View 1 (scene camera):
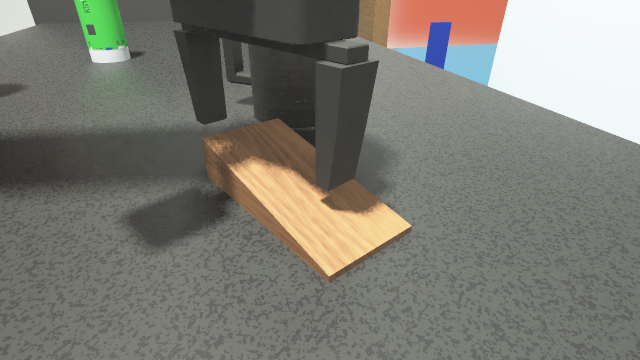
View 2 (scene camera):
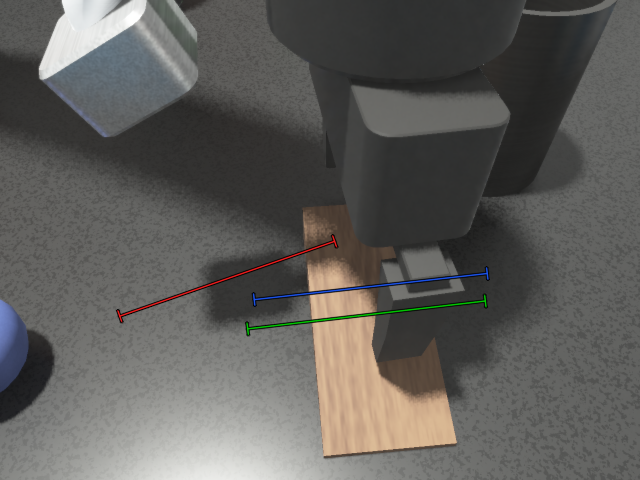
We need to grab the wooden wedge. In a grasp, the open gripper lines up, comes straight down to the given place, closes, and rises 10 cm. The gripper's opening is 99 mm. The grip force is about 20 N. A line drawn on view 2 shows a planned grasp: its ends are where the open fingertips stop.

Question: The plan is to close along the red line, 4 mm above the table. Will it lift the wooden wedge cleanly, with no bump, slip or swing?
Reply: No
